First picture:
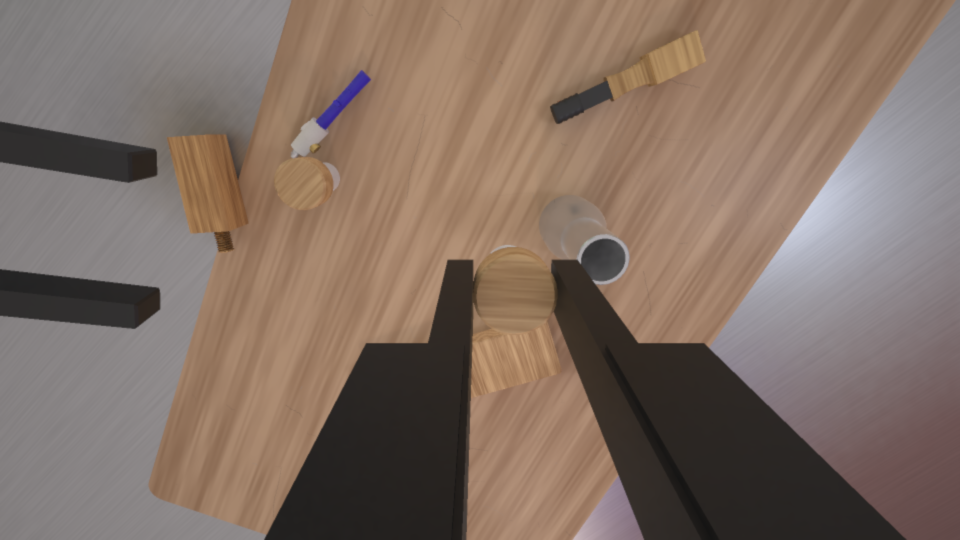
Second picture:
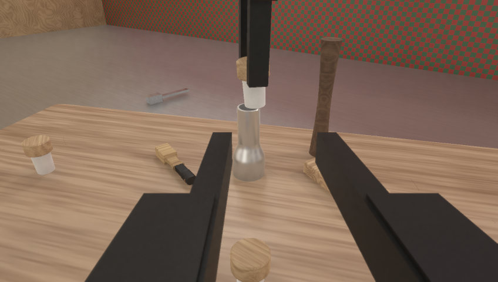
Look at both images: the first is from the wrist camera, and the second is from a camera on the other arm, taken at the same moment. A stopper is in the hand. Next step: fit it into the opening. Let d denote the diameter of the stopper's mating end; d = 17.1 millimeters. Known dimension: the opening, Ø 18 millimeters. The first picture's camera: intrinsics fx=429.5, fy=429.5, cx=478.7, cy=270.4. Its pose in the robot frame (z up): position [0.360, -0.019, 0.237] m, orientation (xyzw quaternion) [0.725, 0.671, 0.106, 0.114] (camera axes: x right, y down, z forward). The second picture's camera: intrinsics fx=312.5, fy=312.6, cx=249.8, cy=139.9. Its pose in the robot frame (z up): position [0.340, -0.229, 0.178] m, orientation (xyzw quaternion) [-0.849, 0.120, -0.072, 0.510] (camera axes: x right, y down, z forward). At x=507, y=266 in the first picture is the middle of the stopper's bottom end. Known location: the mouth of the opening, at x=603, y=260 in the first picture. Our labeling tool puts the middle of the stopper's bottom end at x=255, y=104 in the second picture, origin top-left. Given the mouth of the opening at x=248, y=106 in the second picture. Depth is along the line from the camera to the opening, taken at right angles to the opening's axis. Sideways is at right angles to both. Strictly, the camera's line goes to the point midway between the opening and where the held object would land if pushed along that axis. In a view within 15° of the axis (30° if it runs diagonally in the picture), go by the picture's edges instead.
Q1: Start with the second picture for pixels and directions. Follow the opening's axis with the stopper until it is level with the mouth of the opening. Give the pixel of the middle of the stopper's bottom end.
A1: x=254, y=125
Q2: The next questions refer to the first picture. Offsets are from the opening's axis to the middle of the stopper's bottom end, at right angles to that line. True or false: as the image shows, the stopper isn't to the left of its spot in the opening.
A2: False
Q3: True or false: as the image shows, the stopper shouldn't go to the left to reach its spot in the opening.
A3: True
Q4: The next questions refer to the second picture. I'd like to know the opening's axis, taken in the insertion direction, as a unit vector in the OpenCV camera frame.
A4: [0.00, 0.88, 0.47]
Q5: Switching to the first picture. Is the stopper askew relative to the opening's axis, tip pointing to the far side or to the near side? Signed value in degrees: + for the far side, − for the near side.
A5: 3
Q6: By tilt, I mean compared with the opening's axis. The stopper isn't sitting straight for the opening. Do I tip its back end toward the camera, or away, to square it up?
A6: Away
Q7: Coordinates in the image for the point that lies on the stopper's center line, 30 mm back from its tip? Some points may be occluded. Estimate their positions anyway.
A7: x=514, y=291
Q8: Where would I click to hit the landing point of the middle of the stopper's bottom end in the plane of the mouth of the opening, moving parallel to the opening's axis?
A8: x=504, y=253
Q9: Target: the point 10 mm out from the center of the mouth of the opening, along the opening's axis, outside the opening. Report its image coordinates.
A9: x=610, y=267
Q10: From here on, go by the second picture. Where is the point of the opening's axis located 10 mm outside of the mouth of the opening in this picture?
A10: x=248, y=96
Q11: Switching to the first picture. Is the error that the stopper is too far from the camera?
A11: No
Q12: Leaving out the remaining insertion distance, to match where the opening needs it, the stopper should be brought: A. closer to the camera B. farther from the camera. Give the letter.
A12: B
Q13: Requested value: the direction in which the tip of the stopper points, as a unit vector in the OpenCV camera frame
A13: [0.00, -0.25, 0.97]
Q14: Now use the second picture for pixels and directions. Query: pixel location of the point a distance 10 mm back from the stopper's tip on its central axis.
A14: x=254, y=92
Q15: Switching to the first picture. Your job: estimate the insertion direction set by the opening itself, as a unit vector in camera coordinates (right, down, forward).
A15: [0.00, -0.31, 0.95]
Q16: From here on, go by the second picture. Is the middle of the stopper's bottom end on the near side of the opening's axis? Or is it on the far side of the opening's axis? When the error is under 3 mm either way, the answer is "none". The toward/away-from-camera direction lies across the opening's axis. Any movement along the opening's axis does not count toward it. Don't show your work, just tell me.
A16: near side
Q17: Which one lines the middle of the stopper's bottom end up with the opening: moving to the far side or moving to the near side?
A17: far side
